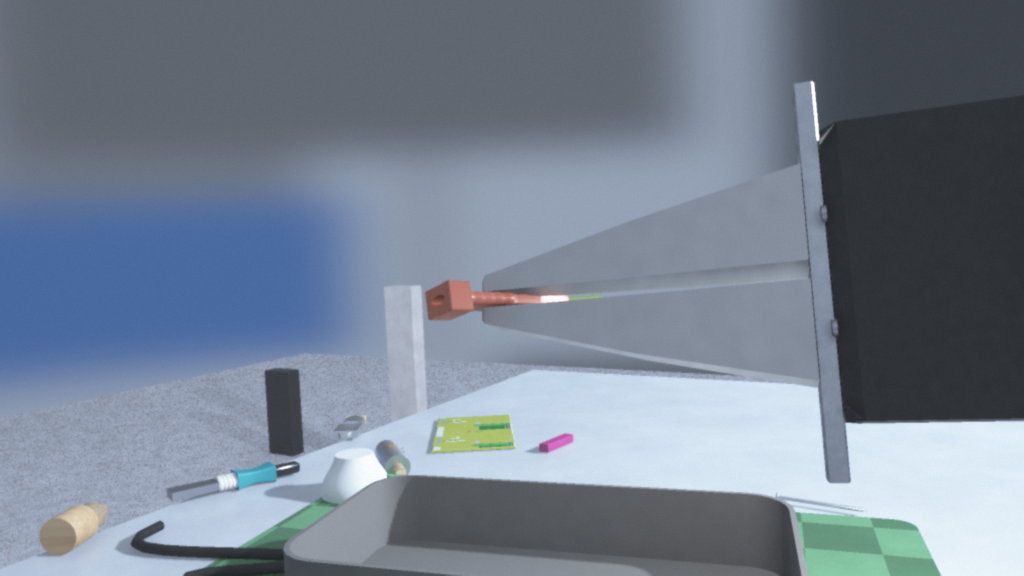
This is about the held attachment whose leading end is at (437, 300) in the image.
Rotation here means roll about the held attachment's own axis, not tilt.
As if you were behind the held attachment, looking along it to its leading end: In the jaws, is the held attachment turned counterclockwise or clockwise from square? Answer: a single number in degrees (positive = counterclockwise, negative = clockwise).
-6
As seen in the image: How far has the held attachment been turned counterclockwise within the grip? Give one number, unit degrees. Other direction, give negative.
+6
